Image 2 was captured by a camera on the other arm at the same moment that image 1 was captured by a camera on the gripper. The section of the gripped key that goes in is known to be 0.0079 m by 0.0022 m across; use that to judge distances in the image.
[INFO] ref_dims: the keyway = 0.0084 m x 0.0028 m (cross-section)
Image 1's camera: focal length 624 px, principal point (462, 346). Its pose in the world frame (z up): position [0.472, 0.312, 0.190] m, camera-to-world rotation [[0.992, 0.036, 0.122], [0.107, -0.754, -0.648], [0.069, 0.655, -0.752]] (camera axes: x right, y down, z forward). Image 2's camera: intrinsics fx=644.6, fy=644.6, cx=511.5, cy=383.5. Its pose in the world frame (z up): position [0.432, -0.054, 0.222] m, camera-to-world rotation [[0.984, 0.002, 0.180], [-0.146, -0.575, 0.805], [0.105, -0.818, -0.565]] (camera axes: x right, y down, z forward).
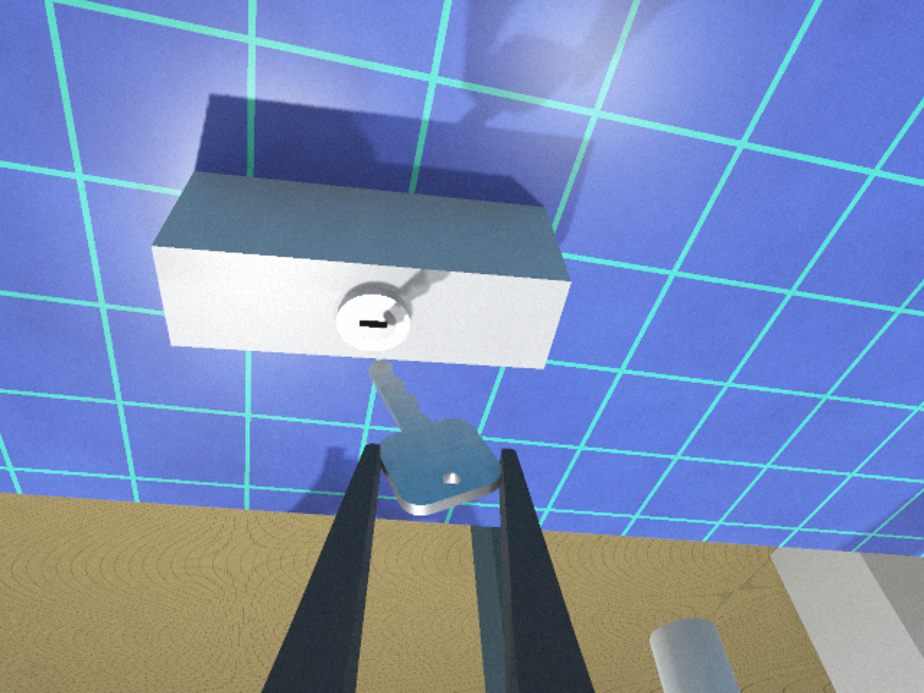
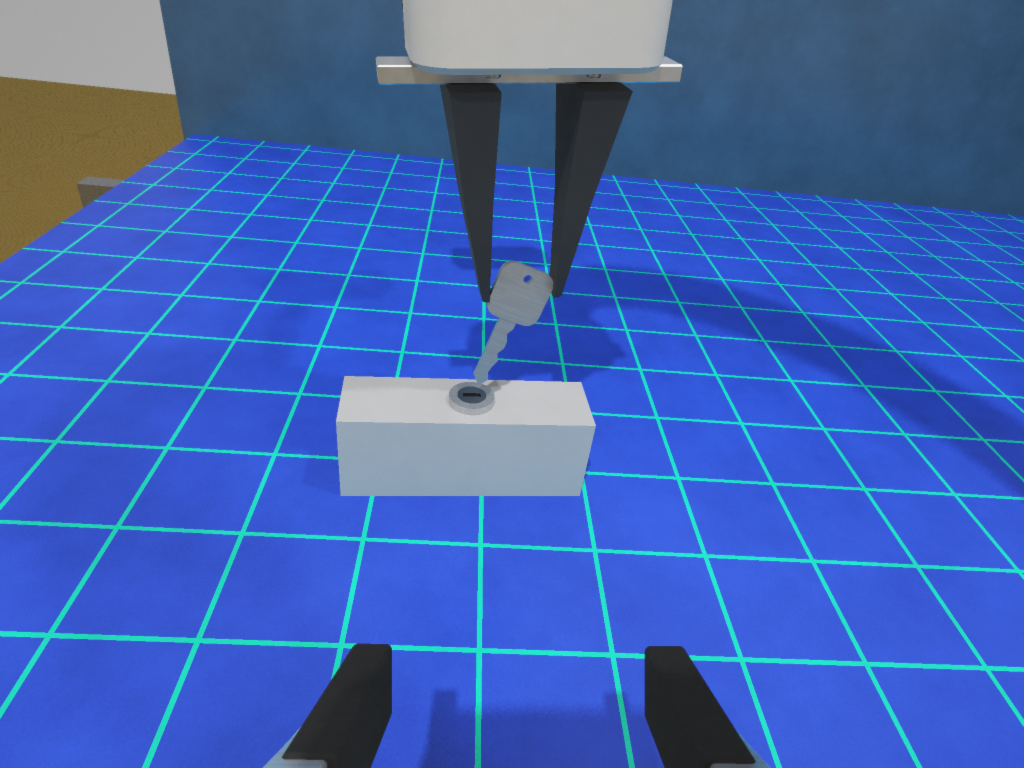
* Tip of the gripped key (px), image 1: (378, 363)
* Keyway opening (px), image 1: (373, 323)
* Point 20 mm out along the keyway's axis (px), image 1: (370, 369)
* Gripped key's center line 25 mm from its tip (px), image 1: (408, 413)
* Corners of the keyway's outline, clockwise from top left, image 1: (359, 319), (387, 321), (387, 328), (359, 326)
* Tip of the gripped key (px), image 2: (478, 382)
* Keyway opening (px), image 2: (471, 394)
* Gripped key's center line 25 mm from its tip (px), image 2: (500, 334)
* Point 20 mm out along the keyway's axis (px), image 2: (474, 359)
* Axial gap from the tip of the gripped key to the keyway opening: 11 mm
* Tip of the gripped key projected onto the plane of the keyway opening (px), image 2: (477, 401)
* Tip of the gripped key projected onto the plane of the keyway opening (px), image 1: (379, 338)
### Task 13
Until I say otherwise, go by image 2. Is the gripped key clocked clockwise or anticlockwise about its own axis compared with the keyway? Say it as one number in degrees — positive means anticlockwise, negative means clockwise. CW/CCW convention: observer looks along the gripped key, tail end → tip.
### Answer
6
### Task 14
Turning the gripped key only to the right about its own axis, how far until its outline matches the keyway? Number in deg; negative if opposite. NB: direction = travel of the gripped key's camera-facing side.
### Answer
-6
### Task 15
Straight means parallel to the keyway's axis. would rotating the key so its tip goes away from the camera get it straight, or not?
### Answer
yes
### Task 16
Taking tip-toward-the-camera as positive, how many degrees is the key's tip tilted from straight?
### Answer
12 degrees
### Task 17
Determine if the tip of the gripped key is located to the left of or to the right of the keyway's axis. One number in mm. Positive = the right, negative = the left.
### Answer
3
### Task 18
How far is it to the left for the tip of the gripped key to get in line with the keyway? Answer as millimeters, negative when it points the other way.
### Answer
3
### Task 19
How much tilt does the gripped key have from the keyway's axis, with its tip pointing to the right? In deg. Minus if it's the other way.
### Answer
-18
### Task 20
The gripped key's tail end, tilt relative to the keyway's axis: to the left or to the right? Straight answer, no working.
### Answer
Right
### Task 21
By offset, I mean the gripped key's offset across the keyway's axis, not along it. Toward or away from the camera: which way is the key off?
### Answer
Toward the camera
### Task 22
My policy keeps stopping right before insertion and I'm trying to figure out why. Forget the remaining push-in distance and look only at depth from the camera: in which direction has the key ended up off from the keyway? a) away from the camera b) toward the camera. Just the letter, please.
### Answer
b
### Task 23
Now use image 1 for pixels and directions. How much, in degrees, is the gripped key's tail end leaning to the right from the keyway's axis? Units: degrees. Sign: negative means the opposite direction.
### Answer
20
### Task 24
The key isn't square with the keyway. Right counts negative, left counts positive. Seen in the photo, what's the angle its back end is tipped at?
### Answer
-20°
